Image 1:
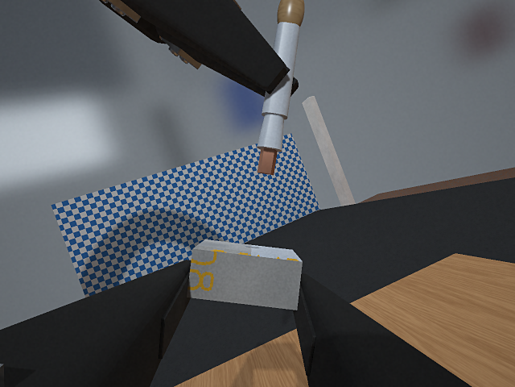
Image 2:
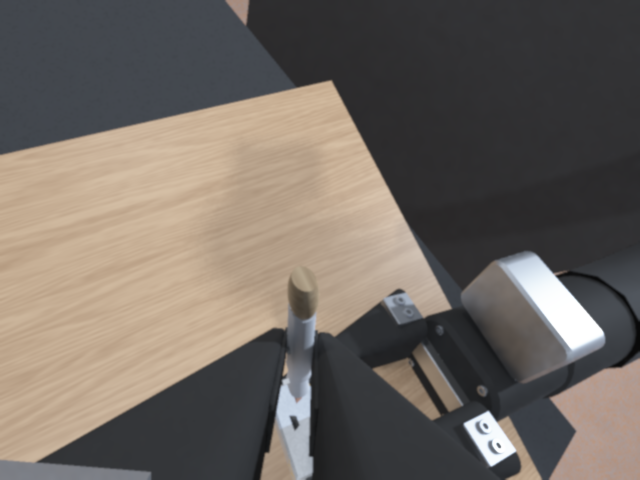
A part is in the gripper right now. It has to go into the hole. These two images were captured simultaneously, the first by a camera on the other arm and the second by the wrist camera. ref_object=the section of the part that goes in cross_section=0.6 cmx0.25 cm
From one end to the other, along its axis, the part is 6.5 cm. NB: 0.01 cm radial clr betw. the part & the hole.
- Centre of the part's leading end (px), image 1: [265, 173]
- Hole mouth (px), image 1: [252, 247]
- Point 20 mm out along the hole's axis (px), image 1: [258, 190]
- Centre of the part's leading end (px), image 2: [296, 394]
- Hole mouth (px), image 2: [294, 421]
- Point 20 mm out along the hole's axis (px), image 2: [296, 405]
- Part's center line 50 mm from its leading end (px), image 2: [301, 315]
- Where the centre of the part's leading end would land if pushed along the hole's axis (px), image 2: [294, 417]
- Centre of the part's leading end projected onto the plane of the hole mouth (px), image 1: [256, 247]

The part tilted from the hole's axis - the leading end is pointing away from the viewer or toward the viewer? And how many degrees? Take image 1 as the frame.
Toward, 0.1°

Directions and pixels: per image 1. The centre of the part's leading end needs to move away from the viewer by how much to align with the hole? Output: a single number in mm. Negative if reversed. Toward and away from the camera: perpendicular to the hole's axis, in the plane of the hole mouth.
0.3

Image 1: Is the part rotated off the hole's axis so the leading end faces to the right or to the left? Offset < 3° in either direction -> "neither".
neither

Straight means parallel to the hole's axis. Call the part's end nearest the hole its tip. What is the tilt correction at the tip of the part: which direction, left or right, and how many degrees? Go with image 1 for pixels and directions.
Right, 2.2°

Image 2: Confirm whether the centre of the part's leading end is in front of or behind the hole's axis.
Behind
